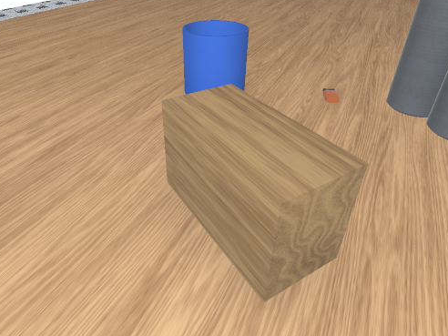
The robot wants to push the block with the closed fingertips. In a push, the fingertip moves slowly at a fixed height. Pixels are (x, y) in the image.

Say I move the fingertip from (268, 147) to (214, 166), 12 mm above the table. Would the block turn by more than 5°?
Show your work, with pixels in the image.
In the image, it goes mostly left.
The center of mass is at (244, 175). Projected to the push's height, it's at (242, 202).
The push's line passes above the center of mass.
Pushing left, above the center of mass, turns it counterclockwise.
Answer: Yes
